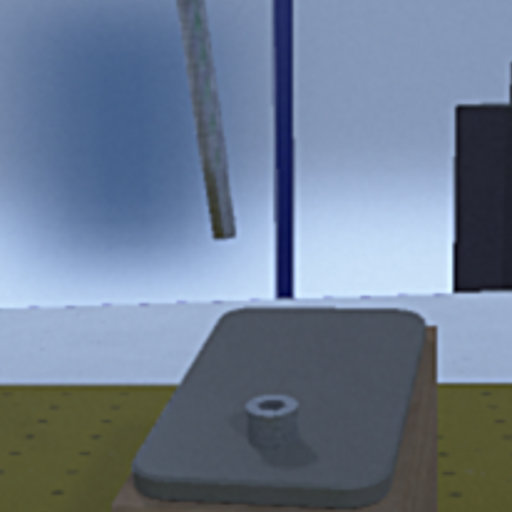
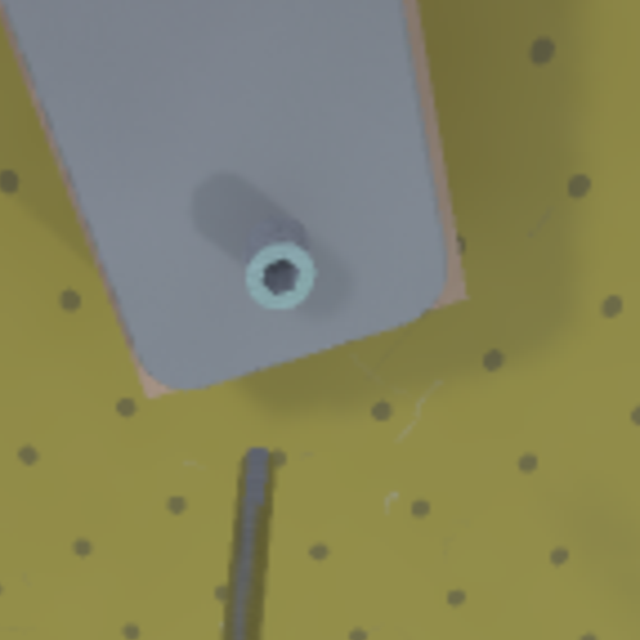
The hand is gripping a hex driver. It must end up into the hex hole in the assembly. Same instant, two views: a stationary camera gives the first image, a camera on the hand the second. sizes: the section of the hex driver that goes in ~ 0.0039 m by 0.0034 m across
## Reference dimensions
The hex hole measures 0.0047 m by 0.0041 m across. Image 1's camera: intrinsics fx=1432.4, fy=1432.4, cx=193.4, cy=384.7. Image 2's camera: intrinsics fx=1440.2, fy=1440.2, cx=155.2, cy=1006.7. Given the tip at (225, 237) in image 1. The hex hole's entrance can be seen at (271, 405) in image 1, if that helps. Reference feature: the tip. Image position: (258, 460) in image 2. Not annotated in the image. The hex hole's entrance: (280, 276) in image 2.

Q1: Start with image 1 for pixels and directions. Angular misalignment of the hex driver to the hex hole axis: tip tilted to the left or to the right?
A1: right
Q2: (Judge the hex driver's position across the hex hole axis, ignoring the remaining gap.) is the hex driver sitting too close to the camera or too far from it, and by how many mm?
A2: too close to the camera, 1.8 mm
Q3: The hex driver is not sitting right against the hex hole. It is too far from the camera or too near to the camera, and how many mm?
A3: Too near to the camera, by 1.8 mm.
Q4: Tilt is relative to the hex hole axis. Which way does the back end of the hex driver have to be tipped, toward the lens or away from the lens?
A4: Toward the lens
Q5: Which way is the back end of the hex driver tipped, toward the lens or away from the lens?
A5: Away from the lens
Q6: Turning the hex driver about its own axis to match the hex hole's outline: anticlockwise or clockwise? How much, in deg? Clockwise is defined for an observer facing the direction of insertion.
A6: Hard to tell from this view: probably between 5 degrees anticlockwise and 38 degrees anticlockwise. I'd look again from closer, or from another side.
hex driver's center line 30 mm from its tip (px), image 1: (194, 27)
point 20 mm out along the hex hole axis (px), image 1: (265, 282)
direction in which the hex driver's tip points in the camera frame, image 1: [0.15, 0.94, 0.31]
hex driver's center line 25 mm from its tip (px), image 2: (243, 614)
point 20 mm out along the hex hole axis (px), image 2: (291, 380)
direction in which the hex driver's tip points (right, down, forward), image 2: [0.10, -0.82, 0.56]
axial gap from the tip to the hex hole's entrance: 27.8 mm
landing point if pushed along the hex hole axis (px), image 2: (246, 313)
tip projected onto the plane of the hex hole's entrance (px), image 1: (236, 412)
